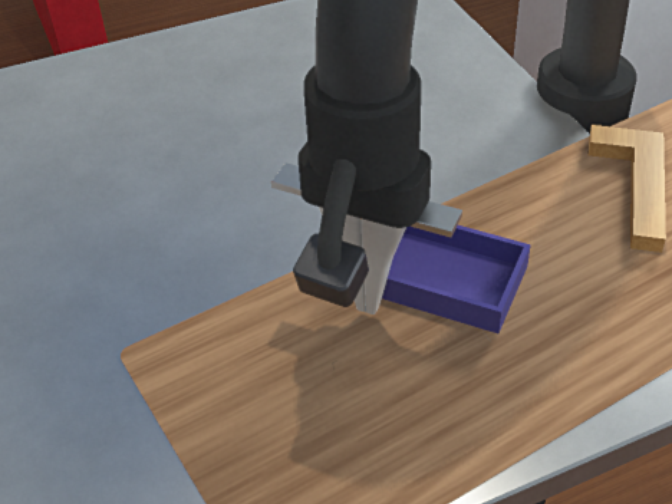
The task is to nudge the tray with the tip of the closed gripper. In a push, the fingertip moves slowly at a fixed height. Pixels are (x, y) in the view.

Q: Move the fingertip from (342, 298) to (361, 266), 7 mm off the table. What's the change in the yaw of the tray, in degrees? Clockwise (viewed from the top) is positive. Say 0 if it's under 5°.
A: 15
